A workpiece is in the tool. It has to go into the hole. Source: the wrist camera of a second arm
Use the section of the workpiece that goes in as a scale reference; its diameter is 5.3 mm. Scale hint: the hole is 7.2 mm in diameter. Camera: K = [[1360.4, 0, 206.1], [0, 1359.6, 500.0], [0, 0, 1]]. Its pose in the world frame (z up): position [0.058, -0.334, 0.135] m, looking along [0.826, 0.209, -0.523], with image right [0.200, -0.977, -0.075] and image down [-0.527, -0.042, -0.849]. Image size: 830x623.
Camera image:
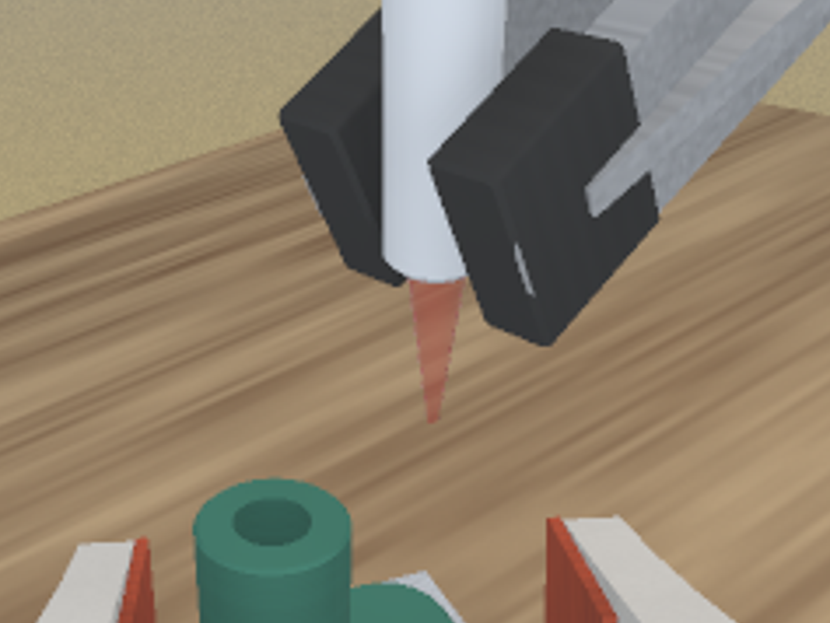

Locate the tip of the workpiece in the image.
(432, 420)
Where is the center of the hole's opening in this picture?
(272, 521)
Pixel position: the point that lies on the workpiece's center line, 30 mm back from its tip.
(440, 126)
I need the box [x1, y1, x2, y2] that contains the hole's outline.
[232, 498, 312, 546]
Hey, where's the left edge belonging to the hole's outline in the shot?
(232, 520)
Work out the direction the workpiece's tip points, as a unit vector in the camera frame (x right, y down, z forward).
[0.09, 0.75, 0.66]
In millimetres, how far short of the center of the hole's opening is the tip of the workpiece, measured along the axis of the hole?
3.2 mm
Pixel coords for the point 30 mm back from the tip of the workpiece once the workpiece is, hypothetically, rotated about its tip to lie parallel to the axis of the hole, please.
(450, 110)
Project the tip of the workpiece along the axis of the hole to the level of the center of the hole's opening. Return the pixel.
(431, 447)
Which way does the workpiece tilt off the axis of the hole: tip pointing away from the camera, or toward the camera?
away
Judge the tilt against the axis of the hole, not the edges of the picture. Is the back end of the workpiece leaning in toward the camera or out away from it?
toward
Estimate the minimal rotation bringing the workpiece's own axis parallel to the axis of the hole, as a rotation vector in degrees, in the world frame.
[1, 6, 0]
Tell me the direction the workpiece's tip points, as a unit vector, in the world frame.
[0.17, 0.02, -0.99]
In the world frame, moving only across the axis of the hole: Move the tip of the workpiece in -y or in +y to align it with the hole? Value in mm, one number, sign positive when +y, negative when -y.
13.3
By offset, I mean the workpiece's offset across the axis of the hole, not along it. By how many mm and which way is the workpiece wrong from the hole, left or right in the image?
14.6 mm right
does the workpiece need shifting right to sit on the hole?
no
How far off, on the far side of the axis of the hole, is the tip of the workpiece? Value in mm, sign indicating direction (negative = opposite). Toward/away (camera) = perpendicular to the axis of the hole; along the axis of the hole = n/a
12.2
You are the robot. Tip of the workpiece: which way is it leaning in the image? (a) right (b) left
a
